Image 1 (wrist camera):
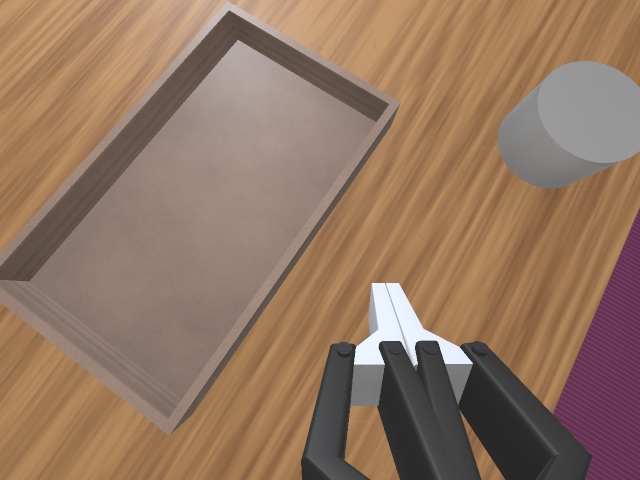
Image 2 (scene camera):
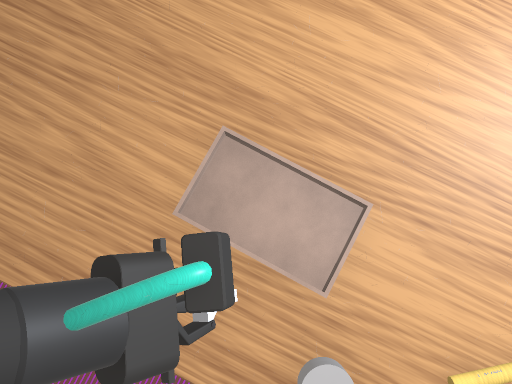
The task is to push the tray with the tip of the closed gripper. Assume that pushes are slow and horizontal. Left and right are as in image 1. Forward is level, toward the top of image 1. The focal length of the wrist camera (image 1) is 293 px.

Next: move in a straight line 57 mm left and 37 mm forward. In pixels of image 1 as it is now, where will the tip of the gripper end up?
(253, 217)

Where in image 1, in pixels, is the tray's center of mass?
(214, 196)

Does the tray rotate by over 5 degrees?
No.

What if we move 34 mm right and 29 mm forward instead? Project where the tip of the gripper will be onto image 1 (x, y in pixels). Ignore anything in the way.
(455, 234)

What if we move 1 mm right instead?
(384, 301)

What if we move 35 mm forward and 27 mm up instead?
(395, 201)
